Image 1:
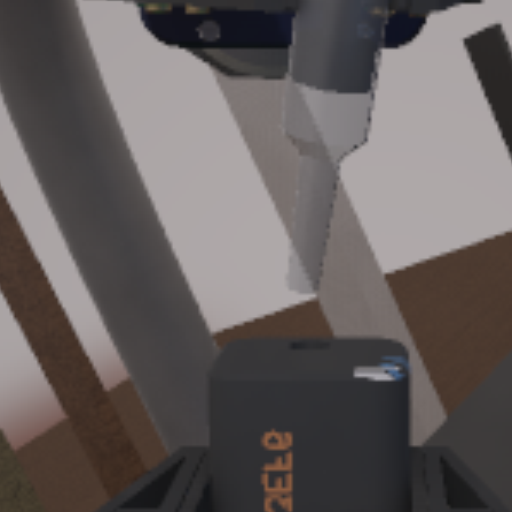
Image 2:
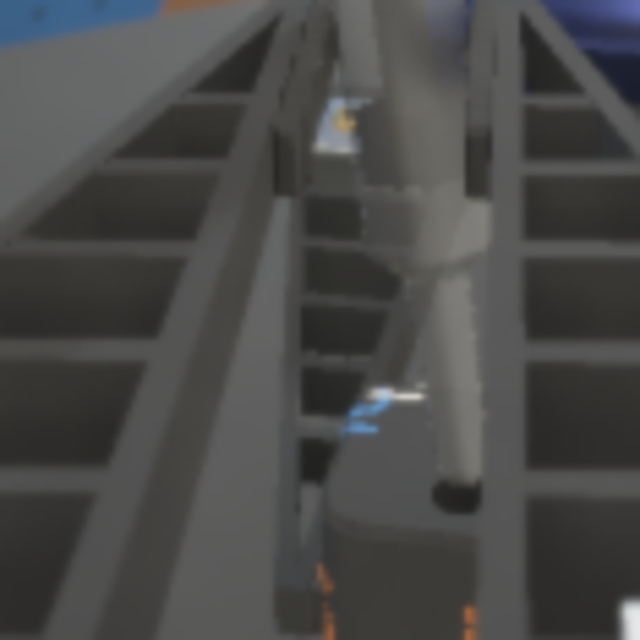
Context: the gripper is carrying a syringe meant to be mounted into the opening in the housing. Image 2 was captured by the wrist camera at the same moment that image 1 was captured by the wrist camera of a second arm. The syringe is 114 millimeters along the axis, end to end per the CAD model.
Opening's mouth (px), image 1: (309, 345)
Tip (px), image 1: (302, 287)
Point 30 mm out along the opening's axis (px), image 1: (306, 130)
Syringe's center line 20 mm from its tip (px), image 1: (321, 153)
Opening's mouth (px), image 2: (461, 493)
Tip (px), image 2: (464, 472)
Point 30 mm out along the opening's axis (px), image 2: (459, 231)
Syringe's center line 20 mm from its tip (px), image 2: (436, 270)
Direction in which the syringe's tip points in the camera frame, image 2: [0.13, 0.98, 0.15]
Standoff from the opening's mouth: 7.4 mm
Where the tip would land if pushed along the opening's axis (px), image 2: (465, 535)
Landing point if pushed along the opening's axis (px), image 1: (303, 337)

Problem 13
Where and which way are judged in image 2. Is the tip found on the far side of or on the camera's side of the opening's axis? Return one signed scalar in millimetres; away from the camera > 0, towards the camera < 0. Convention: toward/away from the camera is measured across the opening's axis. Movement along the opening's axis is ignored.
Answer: -5.9

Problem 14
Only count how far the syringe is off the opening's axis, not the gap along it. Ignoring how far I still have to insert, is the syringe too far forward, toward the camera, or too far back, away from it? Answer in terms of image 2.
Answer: It's too far forward.

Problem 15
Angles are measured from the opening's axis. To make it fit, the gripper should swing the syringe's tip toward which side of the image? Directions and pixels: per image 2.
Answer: Left

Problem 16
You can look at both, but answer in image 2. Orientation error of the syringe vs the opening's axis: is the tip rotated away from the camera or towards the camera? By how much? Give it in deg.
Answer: 13.0° towards

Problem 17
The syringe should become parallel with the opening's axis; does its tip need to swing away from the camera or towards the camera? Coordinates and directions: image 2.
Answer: Away
